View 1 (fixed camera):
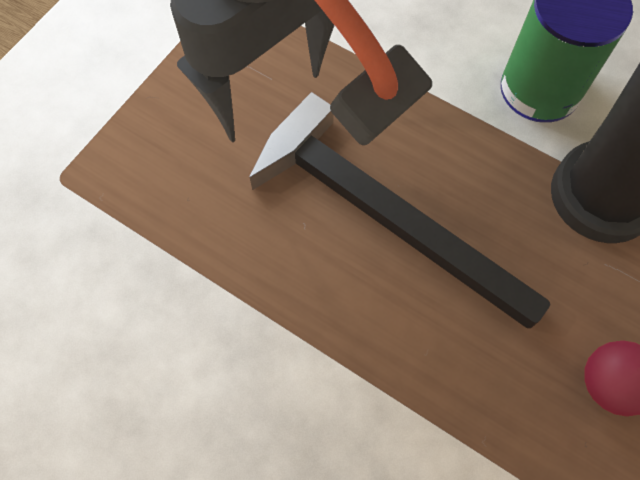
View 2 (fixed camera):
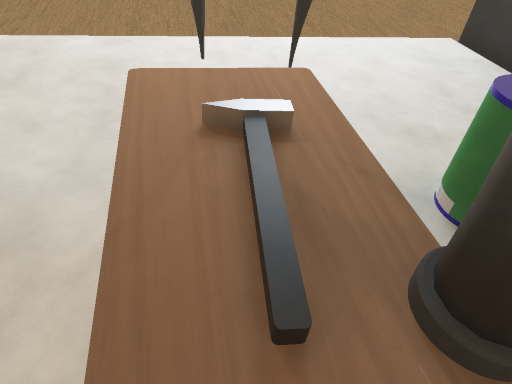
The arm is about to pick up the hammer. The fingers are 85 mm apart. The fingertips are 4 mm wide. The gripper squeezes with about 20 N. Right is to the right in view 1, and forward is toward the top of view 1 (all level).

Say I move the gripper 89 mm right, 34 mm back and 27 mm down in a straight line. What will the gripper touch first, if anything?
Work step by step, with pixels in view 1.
Path of the gripper's tip: [274, 107] to [385, 161]
Height above the table: 67 mm to 40 mm
Nothing is in the way.
Answer: Nothing
